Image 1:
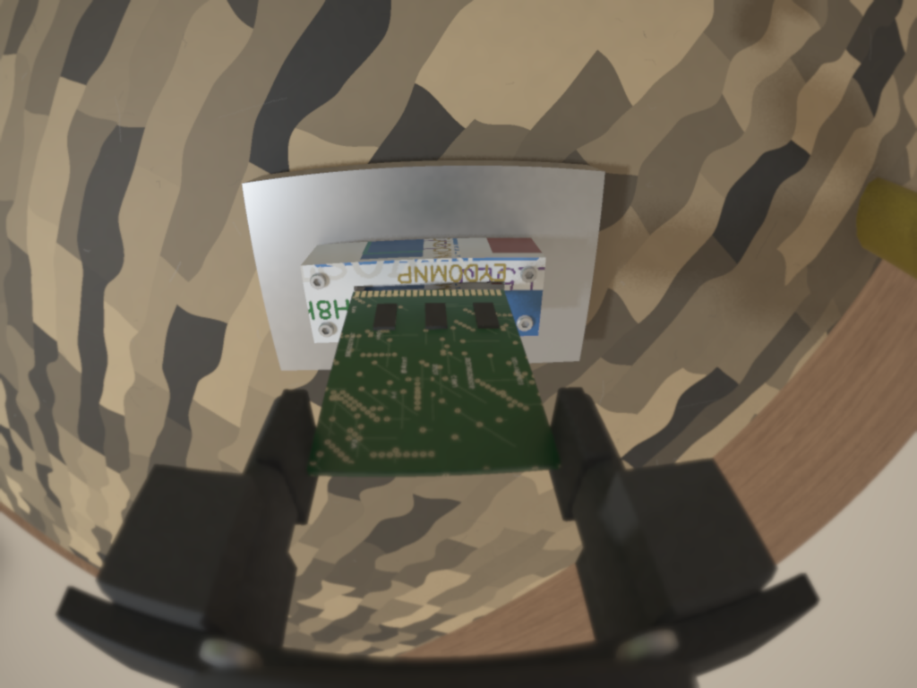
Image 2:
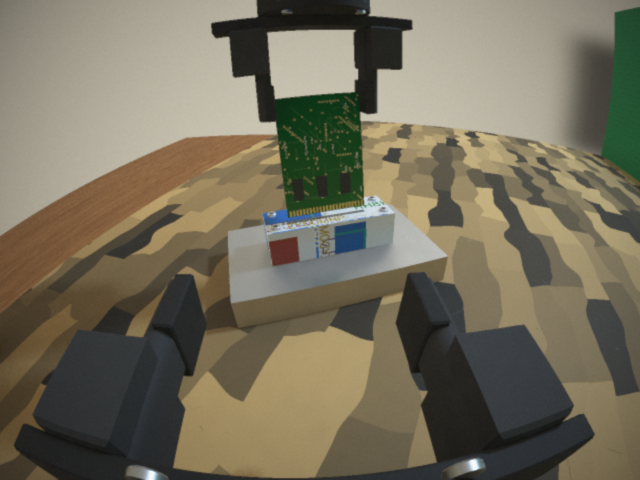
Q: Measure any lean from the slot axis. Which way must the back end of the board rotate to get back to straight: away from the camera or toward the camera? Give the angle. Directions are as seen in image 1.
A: Toward the camera, 4°

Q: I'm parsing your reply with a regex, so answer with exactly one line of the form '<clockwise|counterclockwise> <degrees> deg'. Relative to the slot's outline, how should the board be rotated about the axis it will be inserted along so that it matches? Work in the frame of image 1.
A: counterclockwise 2 deg
